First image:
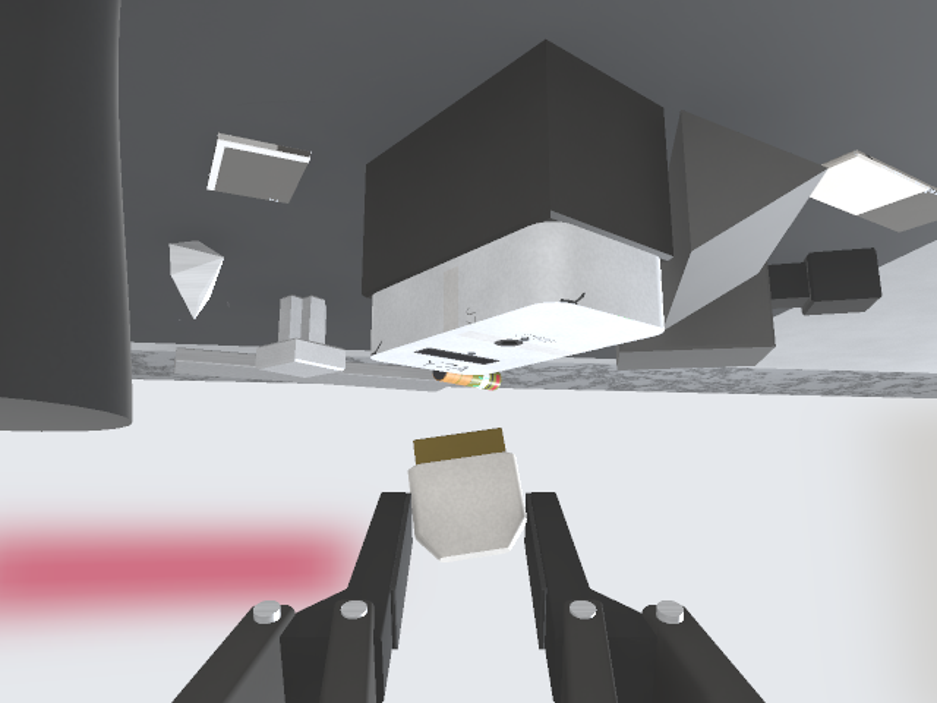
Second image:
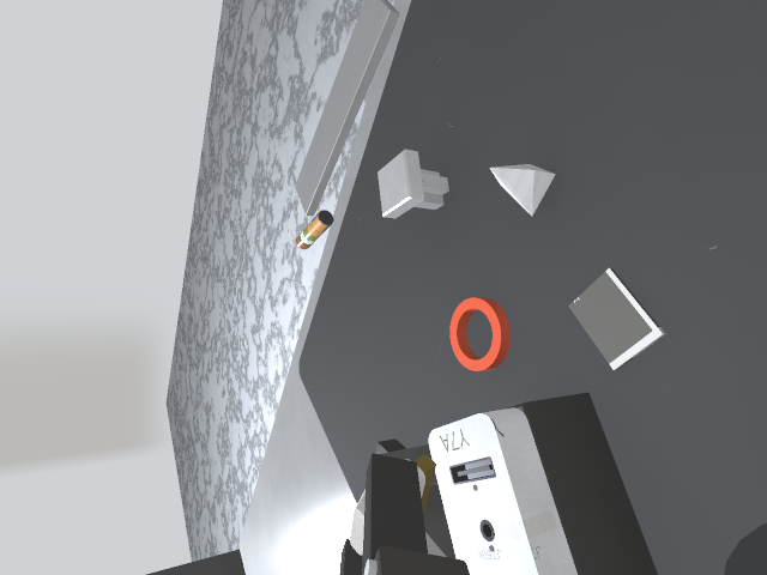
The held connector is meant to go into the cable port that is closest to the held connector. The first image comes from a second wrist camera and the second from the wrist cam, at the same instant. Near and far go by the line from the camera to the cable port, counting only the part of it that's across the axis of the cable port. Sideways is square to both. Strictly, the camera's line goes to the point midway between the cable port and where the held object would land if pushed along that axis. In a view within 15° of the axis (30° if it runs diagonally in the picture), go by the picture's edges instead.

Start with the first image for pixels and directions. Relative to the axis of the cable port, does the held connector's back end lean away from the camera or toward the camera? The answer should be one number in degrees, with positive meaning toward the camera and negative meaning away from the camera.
15

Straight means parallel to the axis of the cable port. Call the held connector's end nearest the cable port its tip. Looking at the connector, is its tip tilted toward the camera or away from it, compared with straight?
away

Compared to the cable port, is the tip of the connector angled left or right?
Left.

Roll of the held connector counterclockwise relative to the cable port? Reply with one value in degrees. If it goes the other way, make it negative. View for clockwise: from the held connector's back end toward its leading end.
39

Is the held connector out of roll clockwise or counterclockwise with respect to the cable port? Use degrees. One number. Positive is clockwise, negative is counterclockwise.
-39
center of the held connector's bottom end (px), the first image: (457, 437)
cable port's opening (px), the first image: (457, 356)
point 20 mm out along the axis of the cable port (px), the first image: (457, 433)
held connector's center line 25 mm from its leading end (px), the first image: (472, 535)
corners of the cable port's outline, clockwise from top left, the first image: (416, 352), (428, 348), (497, 360), (484, 364)
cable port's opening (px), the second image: (471, 471)
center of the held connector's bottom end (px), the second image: (425, 483)
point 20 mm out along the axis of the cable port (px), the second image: (427, 482)
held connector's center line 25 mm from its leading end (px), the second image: (370, 523)
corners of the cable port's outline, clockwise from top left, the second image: (450, 467), (490, 458), (494, 475), (454, 483)
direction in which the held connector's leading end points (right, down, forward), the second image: [0.72, -0.22, 0.66]
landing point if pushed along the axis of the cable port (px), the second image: (471, 471)
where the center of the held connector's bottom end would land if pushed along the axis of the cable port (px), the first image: (458, 356)
